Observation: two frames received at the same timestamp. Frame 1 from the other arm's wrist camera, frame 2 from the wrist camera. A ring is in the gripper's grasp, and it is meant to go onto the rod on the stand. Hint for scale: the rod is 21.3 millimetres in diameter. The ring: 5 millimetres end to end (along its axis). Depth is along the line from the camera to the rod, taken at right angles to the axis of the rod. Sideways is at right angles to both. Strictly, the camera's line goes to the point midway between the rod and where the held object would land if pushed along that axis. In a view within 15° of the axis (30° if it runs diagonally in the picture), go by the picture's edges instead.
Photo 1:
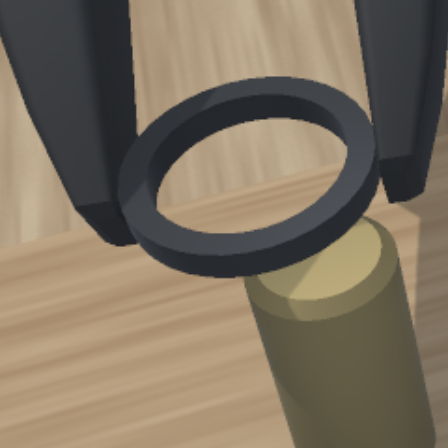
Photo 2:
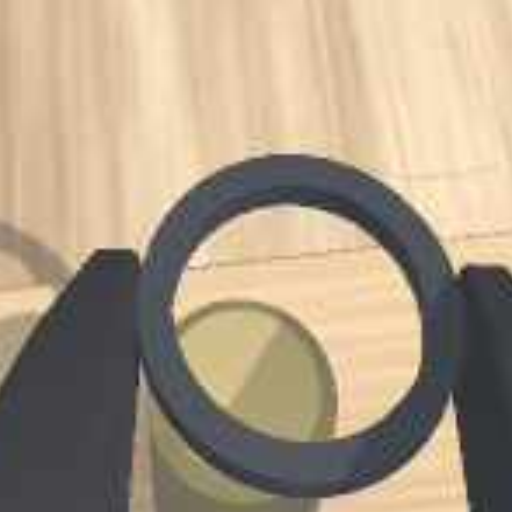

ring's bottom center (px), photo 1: (256, 185)
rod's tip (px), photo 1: (318, 254)
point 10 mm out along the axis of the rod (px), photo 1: (305, 203)
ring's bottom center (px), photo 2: (296, 324)
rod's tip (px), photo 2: (241, 390)
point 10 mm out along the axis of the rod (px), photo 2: (243, 356)
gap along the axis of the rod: 15.8 mm
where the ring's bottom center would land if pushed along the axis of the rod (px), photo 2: (289, 379)
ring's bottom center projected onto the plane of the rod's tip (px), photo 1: (279, 267)
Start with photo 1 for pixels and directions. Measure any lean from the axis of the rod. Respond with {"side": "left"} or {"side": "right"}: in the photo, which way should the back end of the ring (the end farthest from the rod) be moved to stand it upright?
{"side": "right"}
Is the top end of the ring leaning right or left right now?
Left
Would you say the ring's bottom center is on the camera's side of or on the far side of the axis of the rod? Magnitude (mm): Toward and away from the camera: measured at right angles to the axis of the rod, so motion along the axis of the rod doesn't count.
camera's side, 0.6 mm
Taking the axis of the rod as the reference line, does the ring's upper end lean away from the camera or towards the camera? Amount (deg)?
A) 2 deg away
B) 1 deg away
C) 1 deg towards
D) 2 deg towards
D
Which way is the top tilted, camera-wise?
Toward the camera.
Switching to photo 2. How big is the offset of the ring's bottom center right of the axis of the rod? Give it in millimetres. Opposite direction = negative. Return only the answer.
5.2
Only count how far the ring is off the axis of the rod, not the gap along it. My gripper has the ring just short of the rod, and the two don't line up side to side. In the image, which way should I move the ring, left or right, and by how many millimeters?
Left, 5.2 mm
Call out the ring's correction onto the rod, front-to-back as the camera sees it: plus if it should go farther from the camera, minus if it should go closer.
-1.9 mm
